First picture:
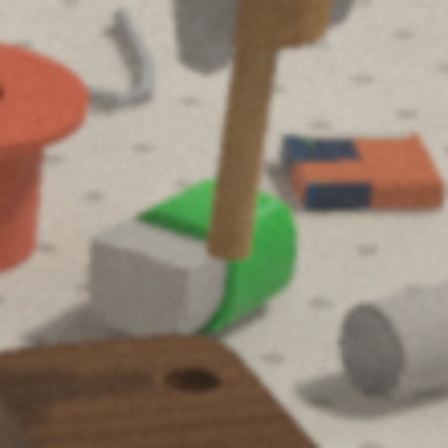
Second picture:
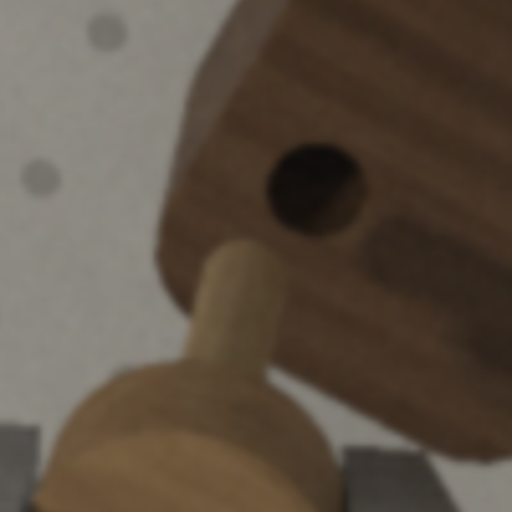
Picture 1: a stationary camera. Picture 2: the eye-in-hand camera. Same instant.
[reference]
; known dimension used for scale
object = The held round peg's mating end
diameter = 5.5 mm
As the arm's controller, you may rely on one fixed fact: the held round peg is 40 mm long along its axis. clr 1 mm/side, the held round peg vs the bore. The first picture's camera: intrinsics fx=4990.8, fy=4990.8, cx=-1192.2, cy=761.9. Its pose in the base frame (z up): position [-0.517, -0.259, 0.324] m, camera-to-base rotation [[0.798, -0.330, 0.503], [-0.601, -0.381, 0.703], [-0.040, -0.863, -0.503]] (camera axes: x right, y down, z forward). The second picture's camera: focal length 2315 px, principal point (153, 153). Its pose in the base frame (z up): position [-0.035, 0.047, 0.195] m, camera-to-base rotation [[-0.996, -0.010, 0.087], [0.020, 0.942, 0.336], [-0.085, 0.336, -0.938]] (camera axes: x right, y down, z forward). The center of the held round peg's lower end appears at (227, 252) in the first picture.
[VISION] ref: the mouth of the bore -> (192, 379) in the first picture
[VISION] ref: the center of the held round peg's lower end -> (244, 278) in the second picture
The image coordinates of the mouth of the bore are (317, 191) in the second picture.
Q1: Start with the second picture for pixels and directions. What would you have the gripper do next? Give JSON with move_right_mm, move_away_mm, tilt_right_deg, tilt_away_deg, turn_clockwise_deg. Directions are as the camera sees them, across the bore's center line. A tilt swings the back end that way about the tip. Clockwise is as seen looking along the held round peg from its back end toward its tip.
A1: {"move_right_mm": 4.5, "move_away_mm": -0.5, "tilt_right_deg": 2, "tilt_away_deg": 0, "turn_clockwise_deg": 0}
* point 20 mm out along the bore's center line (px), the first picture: (207, 237)
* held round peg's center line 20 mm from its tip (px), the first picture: (248, 106)
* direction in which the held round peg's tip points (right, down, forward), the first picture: [0.01, 0.88, 0.48]
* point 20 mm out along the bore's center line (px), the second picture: (311, 298)
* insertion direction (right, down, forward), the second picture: [0.09, -0.34, 0.94]
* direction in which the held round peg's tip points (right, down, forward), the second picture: [0.13, -0.33, 0.93]
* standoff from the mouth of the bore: 16 mm
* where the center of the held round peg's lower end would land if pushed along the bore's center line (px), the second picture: (255, 192)
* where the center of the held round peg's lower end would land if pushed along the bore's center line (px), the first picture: (214, 368)
